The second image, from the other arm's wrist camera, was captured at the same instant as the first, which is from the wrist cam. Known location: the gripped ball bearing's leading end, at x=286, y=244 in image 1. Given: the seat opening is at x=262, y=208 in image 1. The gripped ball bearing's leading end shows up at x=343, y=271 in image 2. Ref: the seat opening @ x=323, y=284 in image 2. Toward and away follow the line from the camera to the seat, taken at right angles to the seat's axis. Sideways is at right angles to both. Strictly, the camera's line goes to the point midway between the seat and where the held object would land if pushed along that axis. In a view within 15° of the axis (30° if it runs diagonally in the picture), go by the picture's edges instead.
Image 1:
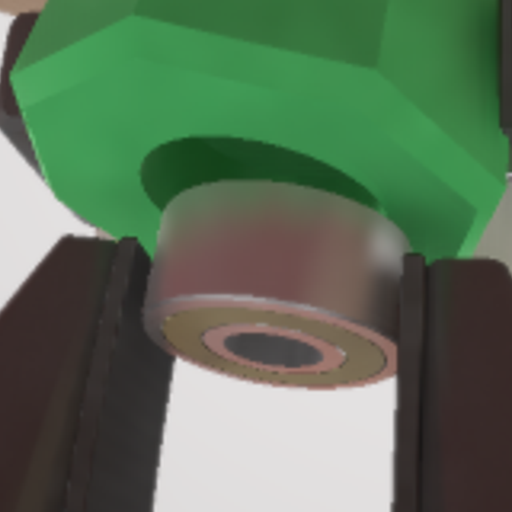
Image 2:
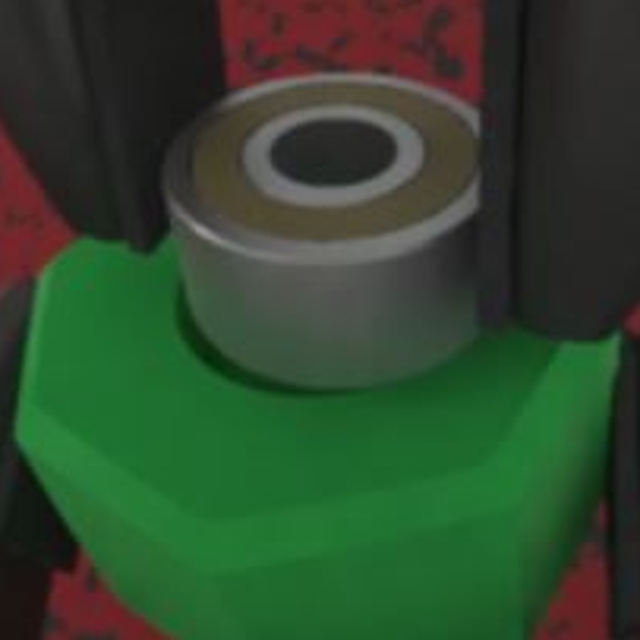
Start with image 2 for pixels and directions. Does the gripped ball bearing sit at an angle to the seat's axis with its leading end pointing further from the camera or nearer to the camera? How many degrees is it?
further, 2°
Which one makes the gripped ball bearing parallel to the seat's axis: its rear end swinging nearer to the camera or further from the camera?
further
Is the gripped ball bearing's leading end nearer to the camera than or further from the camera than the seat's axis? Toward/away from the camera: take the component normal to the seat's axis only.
nearer
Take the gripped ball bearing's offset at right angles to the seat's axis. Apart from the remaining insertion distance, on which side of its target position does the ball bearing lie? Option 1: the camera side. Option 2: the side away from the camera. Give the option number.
1
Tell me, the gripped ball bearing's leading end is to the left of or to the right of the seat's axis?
right
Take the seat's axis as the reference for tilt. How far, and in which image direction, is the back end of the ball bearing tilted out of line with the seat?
3° to the right
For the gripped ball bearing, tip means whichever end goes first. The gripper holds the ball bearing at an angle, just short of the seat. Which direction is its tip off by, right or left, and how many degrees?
Left, 3 degrees
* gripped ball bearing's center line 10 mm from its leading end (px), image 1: x=274, y=335
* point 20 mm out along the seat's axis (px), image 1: x=224, y=391
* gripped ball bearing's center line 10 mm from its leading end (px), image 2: x=334, y=168
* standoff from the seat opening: 3 mm
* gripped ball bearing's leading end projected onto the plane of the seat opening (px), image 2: x=348, y=300
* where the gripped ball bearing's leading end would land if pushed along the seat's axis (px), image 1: x=291, y=217
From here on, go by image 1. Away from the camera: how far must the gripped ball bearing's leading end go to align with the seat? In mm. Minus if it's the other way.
-1
